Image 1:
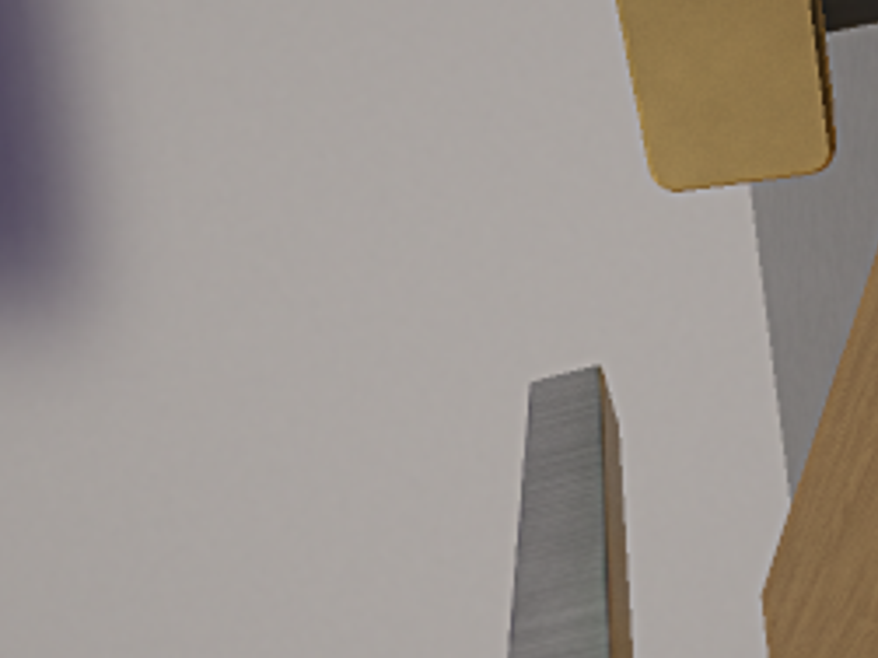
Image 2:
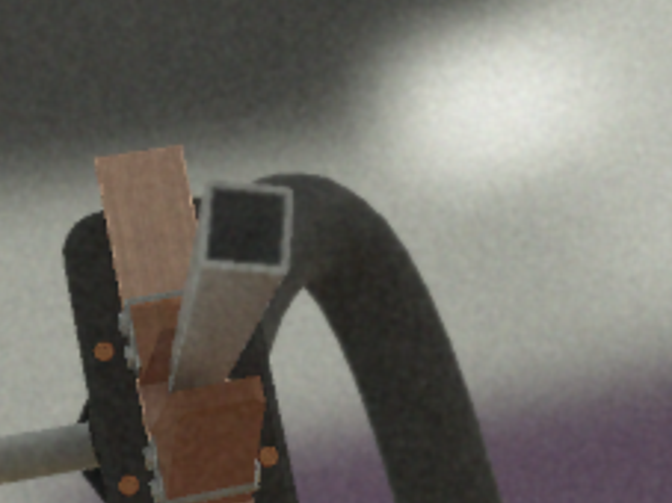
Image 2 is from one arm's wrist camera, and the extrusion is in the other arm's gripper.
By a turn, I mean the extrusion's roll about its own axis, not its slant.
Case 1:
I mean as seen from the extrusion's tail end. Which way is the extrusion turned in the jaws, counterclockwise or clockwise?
counterclockwise
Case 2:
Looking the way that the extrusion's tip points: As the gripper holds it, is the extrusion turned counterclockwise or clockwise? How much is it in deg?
counterclockwise, 15.7°
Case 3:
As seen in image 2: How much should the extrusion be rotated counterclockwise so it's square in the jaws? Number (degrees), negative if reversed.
15.7
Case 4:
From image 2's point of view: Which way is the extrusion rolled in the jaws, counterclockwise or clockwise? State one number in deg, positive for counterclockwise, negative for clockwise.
-15.7
